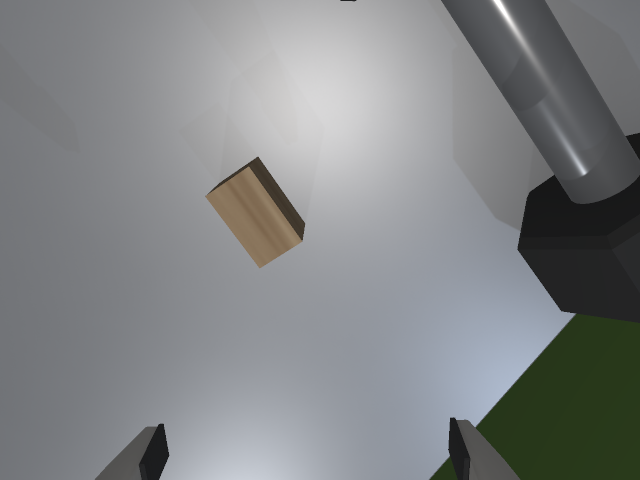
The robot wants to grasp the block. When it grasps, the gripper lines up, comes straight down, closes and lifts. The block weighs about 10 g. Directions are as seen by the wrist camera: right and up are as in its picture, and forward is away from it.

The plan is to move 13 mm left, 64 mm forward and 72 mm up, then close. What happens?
It's held firmly, and lifts cleanly.

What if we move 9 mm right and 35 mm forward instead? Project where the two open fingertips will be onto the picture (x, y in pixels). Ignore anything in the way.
(220, 399) and (446, 394)
